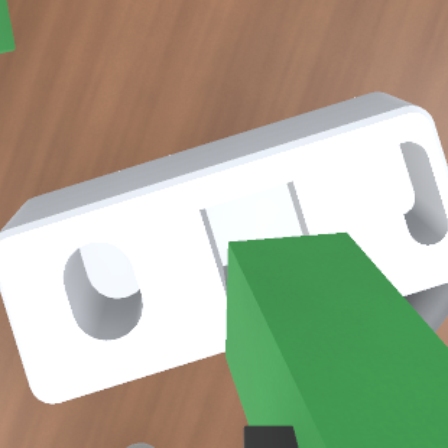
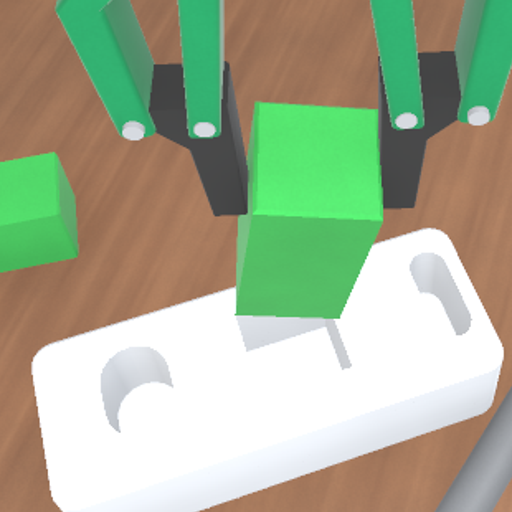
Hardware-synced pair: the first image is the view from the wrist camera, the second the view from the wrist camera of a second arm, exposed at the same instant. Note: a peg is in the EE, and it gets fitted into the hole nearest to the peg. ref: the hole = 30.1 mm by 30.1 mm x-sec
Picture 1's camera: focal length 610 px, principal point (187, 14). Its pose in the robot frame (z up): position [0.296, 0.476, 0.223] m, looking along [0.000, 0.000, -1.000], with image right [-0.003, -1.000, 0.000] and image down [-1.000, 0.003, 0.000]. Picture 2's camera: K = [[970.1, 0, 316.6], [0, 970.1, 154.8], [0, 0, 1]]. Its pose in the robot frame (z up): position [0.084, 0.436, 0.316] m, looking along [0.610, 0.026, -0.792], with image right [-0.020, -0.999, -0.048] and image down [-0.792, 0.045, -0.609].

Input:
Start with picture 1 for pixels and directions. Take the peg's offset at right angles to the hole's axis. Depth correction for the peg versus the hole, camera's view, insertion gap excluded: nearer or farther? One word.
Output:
farther
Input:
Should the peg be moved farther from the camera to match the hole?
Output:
Yes
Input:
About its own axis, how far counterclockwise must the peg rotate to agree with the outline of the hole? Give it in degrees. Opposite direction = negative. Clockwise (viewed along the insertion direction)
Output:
17
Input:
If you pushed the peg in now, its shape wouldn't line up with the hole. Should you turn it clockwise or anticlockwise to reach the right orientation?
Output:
Turn it anticlockwise.
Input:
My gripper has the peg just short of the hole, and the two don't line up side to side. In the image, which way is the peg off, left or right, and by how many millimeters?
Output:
Right, 2.0 mm
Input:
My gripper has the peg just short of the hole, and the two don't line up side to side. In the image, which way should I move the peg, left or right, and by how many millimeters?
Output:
Left, 2.0 mm
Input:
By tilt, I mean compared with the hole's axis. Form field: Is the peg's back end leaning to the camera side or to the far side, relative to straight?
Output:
The back end leans 11° to the far side.
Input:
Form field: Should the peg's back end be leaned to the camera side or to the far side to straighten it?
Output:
The back end should be leaned 11° to the camera side.
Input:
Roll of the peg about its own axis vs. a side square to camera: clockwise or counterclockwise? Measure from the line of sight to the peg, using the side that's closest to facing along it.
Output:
clockwise
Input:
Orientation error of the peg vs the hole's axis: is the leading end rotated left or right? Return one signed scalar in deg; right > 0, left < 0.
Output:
-7
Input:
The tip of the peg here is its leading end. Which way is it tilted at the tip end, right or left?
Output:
left
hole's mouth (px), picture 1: (260, 242)
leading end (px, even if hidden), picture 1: (285, 292)
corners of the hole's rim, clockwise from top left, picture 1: (199, 210), (293, 180), (322, 274), (228, 303)
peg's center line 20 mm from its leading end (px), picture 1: (316, 347)
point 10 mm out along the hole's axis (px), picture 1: (264, 255)
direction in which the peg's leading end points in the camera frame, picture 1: [-0.18, -0.14, 0.97]
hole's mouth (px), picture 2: (292, 340)
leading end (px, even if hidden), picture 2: (287, 269)
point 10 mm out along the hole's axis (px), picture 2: (290, 325)
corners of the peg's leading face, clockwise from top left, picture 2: (240, 223), (333, 228), (335, 316), (238, 313)
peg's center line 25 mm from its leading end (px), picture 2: (297, 233)
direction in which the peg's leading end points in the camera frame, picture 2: [-0.13, 0.49, 0.86]
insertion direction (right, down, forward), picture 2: [0.05, 0.61, 0.79]
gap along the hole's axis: 39.3 mm
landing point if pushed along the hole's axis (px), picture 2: (296, 332)
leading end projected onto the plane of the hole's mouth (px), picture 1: (264, 233)
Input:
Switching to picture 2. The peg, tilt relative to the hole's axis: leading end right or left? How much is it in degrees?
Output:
9° left
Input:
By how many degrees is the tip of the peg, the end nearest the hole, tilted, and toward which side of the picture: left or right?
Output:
9° to the left
